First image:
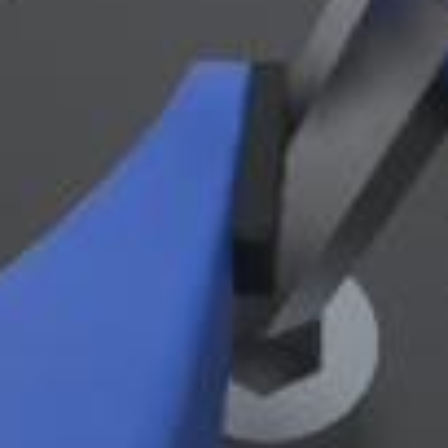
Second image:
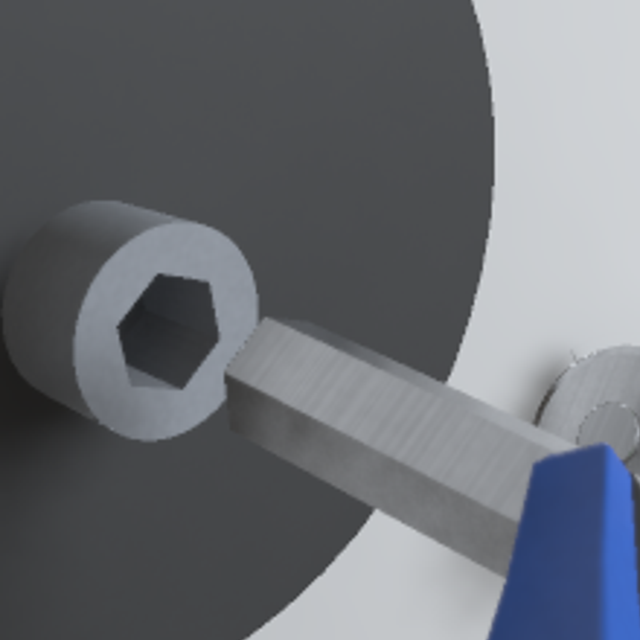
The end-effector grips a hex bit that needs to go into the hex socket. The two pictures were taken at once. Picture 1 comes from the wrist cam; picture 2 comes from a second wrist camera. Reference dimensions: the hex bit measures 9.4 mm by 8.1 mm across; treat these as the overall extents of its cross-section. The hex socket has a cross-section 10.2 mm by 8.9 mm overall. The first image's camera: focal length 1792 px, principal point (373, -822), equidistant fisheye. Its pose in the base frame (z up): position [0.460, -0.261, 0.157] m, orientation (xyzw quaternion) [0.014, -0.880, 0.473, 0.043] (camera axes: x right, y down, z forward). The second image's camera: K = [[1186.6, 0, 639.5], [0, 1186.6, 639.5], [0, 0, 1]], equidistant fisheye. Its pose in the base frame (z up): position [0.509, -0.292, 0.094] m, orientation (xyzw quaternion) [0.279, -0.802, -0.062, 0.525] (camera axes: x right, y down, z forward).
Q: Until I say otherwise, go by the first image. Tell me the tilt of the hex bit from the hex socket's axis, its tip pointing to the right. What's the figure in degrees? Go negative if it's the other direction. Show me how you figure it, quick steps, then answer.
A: Tip at (260, 284)
30 mm back along its center line: (365, 108)
If it were straight, that would be at (281, 101)
The difference has a component of 85.2 px to the right
At about 17.63 px/mm, that's 85.2 / 17.63 = 4.8 mm
Its rear end leans asin(4.8 / 30) = 9° that way, so its tip points to the left
Final answer: -9
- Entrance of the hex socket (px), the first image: (264, 338)
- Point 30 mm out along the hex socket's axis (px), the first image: (283, 187)
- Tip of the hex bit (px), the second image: (263, 372)
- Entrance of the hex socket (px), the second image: (170, 333)
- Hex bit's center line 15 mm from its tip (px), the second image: (428, 454)
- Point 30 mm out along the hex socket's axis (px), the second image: (446, 446)
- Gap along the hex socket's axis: 13.0 mm
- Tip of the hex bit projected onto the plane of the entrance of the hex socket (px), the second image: (162, 330)
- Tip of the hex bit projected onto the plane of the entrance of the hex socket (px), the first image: (254, 341)
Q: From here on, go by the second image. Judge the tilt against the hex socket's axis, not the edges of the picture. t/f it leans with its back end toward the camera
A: false
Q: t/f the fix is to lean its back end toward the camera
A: true
